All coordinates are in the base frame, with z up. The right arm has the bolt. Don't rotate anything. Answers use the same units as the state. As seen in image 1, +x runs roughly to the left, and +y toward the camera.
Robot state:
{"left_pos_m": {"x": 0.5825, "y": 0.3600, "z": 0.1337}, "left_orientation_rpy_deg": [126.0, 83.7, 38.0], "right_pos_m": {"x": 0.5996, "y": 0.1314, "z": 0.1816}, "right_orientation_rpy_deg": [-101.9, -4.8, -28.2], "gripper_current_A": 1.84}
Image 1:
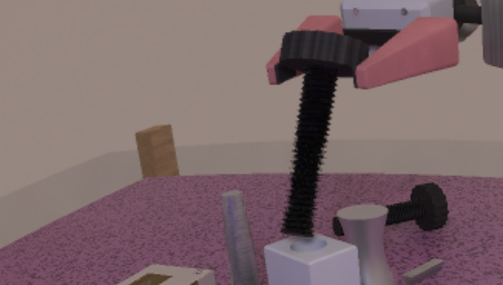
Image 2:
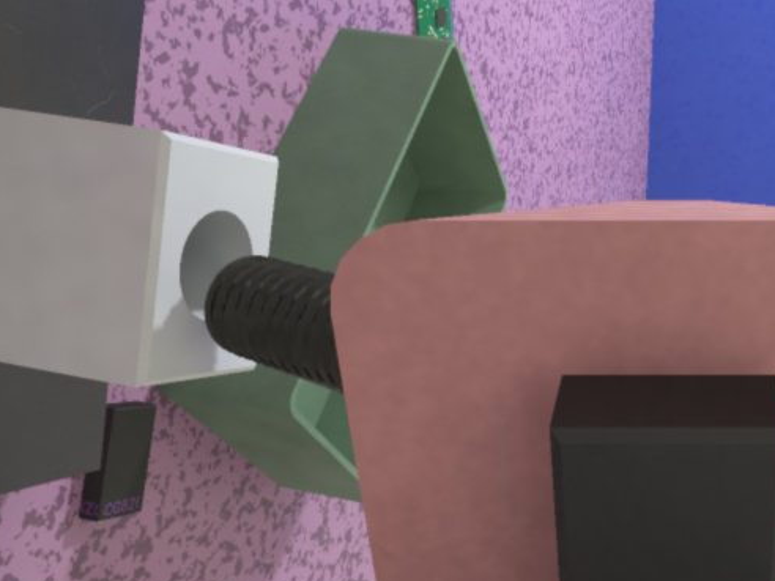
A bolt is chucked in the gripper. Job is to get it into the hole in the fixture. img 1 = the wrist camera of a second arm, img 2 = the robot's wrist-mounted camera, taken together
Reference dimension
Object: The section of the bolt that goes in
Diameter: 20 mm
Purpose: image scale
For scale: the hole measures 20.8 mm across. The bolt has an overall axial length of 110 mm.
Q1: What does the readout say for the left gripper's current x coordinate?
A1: 0.5825 m
